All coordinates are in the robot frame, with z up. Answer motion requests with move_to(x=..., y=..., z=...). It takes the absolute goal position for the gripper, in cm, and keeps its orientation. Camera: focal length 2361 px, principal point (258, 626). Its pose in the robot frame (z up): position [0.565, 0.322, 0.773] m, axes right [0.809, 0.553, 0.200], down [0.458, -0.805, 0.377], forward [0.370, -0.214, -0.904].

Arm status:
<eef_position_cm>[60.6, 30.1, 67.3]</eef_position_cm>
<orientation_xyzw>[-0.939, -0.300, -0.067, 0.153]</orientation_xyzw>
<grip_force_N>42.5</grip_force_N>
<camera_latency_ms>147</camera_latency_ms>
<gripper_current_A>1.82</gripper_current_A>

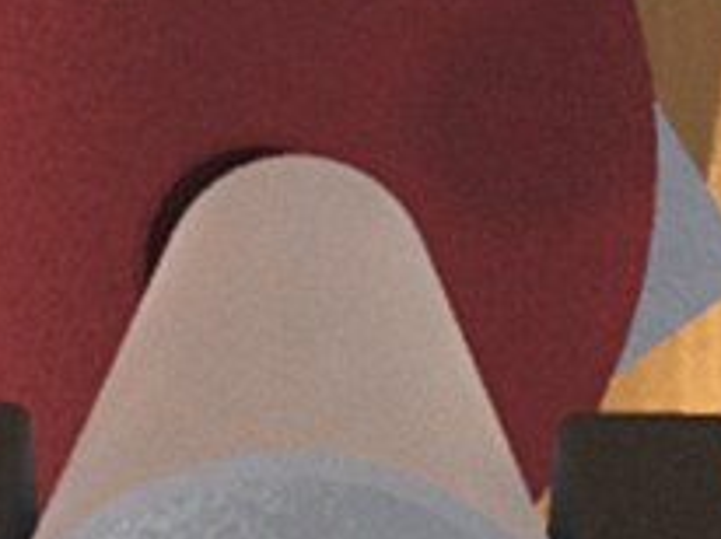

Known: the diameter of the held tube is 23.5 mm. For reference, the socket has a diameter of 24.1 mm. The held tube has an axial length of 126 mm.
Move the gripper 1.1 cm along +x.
move_to(x=61.7, y=30.1, z=67.3)

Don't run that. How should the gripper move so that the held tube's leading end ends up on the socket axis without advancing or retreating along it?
move_to(x=61.1, y=29.9, z=67.4)

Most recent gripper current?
1.82 A
